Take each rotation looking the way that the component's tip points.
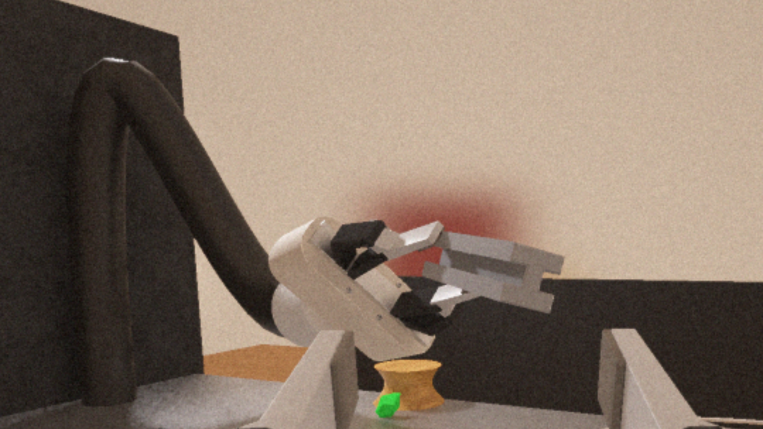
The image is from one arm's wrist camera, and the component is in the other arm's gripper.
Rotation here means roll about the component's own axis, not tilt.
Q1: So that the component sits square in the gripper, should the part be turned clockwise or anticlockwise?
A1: anticlockwise

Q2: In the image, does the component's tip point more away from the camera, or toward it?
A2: toward

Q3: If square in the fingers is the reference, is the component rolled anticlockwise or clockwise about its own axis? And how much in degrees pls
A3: clockwise, 28°
